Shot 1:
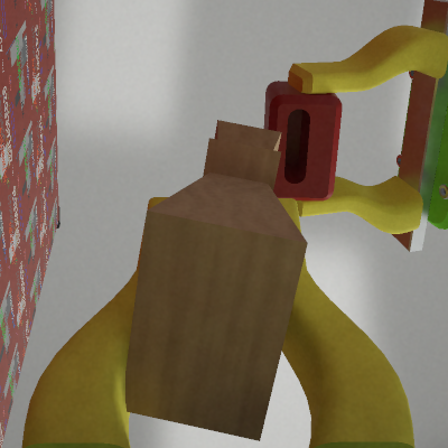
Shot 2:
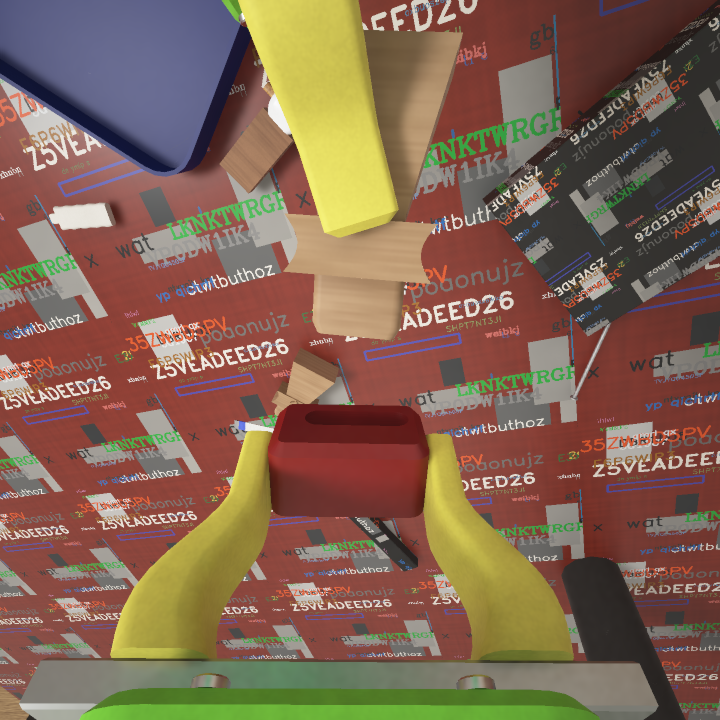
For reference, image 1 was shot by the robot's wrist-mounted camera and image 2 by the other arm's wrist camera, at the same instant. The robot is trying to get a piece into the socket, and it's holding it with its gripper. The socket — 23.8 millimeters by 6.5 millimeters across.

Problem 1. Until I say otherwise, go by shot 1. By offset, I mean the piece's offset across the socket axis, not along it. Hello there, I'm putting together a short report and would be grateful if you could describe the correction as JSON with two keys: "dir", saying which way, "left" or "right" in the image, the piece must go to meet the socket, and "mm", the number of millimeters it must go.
{"dir": "right", "mm": 16}

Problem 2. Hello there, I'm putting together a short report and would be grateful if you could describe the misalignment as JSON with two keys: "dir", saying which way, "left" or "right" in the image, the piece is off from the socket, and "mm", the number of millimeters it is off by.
{"dir": "left", "mm": 16}

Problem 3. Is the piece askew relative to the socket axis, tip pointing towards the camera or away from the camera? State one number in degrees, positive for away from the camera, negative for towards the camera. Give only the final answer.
4

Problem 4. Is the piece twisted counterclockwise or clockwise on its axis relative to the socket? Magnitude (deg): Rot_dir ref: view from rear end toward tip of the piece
clockwise, 8°

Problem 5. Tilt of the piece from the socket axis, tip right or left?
right

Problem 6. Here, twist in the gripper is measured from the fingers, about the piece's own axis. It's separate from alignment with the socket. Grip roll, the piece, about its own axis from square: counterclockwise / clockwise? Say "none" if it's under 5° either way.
clockwise

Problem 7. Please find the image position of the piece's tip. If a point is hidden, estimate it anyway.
(242, 169)

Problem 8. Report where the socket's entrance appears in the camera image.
(297, 147)

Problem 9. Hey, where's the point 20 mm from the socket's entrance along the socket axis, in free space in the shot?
(307, 177)

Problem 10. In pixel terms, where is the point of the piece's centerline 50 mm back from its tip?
(217, 284)

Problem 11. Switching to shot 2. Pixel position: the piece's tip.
(355, 334)

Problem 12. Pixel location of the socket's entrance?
(356, 417)

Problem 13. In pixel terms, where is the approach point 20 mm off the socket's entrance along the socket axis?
(359, 335)

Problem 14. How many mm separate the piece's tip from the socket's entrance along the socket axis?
14 mm

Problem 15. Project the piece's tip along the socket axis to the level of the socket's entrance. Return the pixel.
(354, 386)

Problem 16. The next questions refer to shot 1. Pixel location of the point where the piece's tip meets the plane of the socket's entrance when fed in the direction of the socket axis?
(240, 148)

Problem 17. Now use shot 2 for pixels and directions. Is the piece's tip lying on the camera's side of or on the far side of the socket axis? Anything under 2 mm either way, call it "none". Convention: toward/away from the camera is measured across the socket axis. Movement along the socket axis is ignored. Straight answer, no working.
far side

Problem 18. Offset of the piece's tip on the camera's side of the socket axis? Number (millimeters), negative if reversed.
-17
